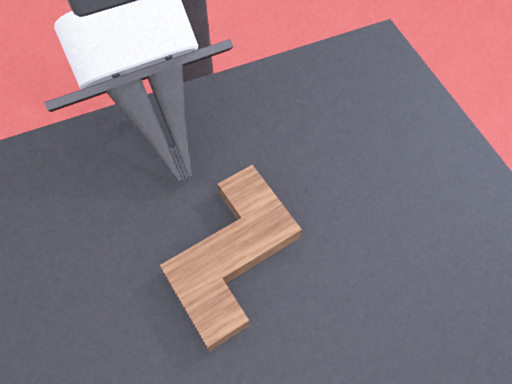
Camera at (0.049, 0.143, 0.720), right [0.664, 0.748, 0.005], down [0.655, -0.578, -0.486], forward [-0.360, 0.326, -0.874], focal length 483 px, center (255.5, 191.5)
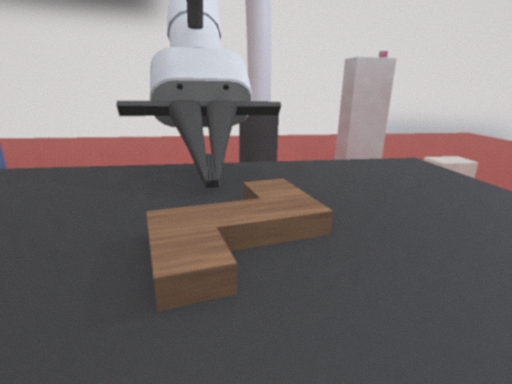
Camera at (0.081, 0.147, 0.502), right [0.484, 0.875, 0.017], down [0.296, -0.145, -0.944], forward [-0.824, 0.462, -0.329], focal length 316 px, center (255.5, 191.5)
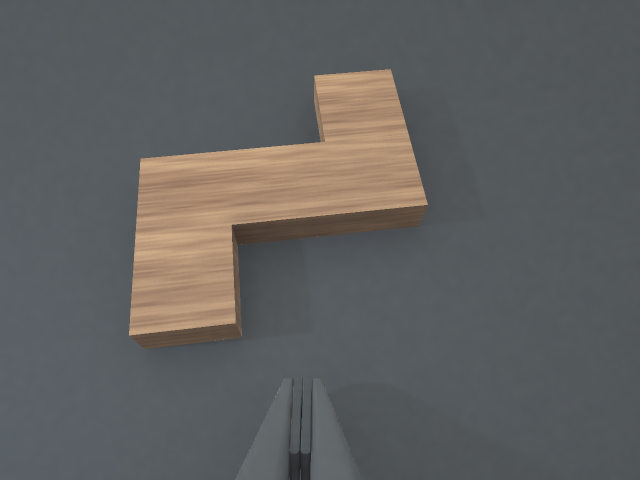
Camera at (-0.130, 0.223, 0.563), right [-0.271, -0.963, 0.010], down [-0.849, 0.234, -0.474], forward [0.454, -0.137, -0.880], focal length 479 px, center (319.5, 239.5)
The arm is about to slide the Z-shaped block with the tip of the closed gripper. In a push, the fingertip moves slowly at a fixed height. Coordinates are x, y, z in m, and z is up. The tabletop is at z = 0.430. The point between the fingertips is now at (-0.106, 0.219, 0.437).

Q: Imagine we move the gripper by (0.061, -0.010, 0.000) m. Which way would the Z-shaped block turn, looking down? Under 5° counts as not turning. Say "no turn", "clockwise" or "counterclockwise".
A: no turn
